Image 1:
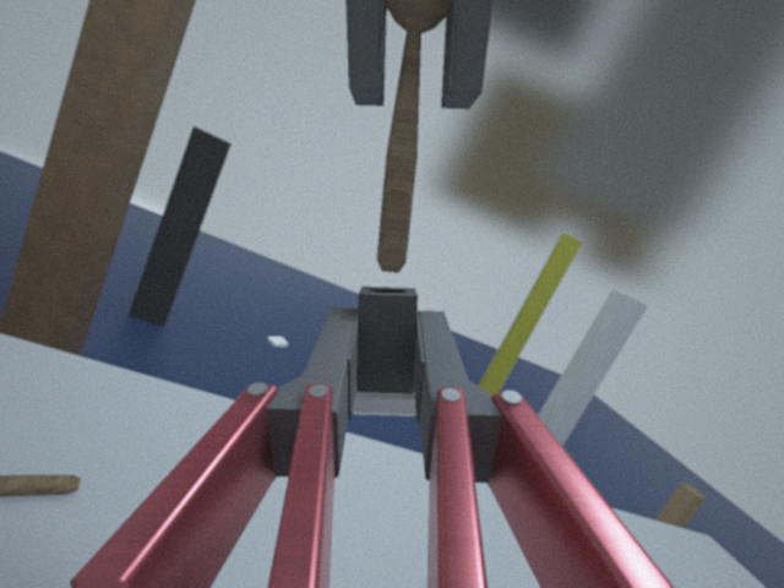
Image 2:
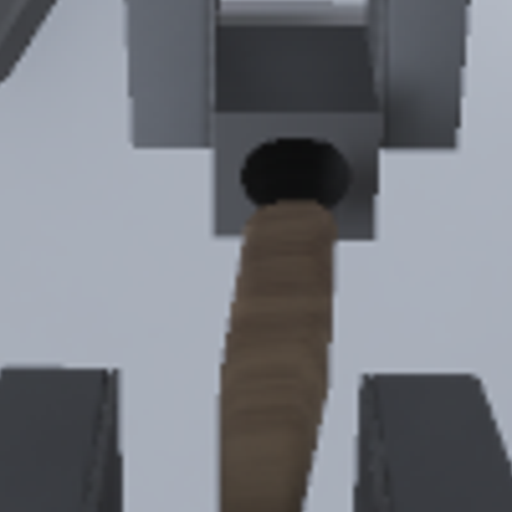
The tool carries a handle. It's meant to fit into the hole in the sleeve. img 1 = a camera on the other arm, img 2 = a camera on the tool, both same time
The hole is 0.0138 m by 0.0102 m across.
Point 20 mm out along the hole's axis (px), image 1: (390, 235)
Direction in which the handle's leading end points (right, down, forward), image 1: [-0.10, 0.98, 0.18]
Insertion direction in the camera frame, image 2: [0.00, -0.45, 0.89]
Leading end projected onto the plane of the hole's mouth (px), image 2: (291, 197)

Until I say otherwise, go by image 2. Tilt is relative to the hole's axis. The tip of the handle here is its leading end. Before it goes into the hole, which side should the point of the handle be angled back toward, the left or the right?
It should be angled back toward the left.
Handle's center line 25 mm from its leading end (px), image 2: (282, 311)
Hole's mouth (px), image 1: (388, 290)
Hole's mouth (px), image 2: (295, 177)

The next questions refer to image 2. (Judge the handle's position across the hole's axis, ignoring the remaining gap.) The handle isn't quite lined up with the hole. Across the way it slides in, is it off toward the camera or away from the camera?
away
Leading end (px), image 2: (292, 219)
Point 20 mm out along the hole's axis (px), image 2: (299, 243)

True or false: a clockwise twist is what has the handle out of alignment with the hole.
False
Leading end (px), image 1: (390, 271)

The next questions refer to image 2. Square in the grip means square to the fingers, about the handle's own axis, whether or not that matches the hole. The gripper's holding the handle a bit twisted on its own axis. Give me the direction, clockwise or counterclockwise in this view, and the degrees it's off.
Counterclockwise, 9.2°

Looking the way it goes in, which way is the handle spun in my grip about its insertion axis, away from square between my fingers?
Counterclockwise
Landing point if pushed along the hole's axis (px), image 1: (389, 289)
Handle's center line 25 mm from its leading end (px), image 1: (397, 202)
